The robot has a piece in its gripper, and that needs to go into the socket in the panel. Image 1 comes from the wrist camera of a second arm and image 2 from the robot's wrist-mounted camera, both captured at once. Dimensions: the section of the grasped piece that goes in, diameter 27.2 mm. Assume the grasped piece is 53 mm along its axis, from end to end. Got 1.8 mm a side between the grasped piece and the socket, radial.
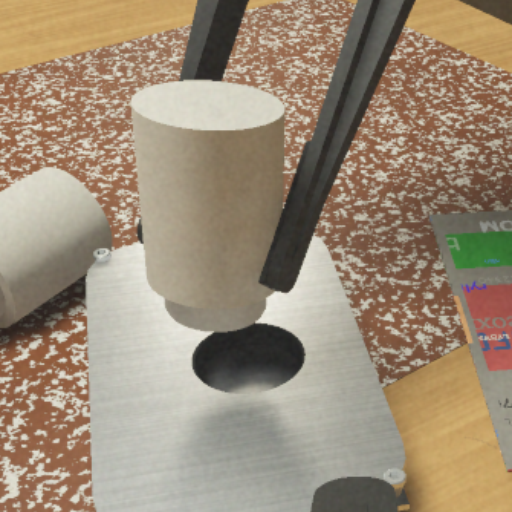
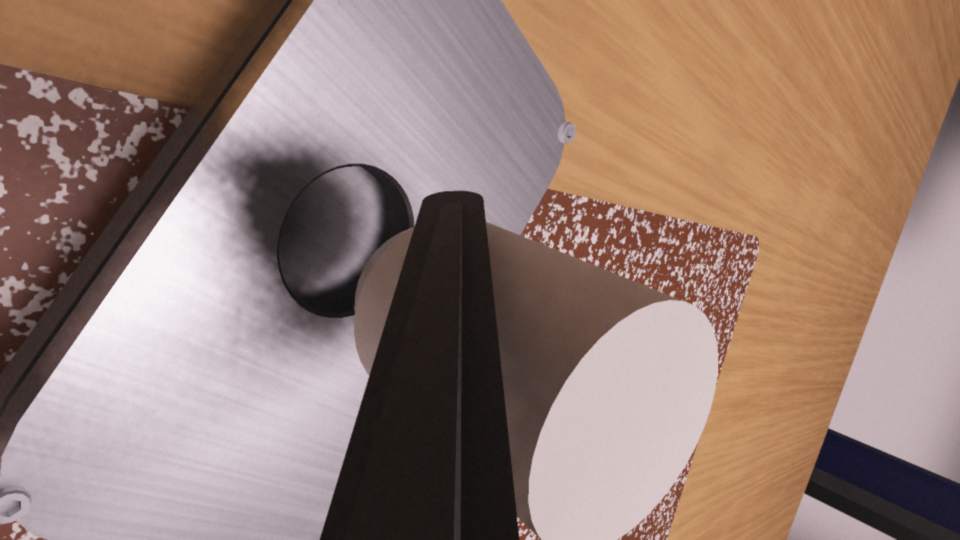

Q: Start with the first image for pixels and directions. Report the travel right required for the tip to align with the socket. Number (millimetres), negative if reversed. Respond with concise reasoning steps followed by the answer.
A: Tip at [216, 307], socket at [248, 356]
Gap along the axis ≈ 16.4 mm
Pushed straight in, it lands at [223, 355]
Its miss has a component of 24.6 px left
Scale that way ≈ 3.54 px/mm
Offset = 24.6 / 3.54 = 6.9 mm
So: 6.9
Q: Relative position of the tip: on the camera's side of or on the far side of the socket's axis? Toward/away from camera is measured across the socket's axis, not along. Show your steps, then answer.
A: The first image: tip at [216, 307], socket at [248, 356]
The second image: tip at [416, 292], socket at [351, 243]
Let g be the gap along the axis, d the offset away from the first image's camera, and s the offset to the right in the first image
s ≈ -6.9 mm
In the first image it looks 14.2 mm out along the axis: 0.79 g + 0.62 d + 0.01 s = 14.2
In the second image it looks 3.5 mm across the axis (down is positive): 0.98 d - 0.2 s = 3.5
Solving: g = 16.4 mm, d = 2.2 mm
So: Far side
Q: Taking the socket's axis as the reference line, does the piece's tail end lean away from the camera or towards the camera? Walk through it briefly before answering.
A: Tip at [216, 307]
50 mm back along its center line: [209, 119]
If it were straight, that would be at [188, 127]
The difference has a component of 8.1 px away from the camera
At about 1.88 px/mm, that's 8.1 / 1.88 = 4.3 mm
Its tail end leans asin(4.3 / 50) = 5° that way, so its tip points towards the camera
So: Away
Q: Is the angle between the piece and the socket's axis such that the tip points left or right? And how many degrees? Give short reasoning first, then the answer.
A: Tip at [216, 307]
50 mm back along its center line: [209, 119]
If it were straight, that would be at [188, 127]
The difference has a component of 22.2 px right
At about 4.35 px/mm, that's 22.2 / 4.35 = 5.1 mm
Its tail end leans asin(5.1 / 50) = 6° that way, so its tip points left
So: Left, 6°
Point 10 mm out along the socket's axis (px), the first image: [244, 328]
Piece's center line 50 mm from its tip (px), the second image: [613, 417]
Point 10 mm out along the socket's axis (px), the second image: [380, 256]
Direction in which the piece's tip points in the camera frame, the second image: [-0.59, -0.30, 0.75]
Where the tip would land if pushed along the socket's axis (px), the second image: [367, 268]
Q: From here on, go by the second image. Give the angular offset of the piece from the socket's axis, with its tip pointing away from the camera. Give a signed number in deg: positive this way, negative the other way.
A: 7
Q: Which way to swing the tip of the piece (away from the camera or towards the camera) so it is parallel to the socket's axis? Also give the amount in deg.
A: Towards, 7°
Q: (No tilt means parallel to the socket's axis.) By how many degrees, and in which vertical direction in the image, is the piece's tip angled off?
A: 4° up
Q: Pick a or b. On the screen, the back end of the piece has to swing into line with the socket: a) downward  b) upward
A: b
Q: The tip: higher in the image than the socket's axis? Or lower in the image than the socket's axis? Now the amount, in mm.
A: Lower, 3.3 mm
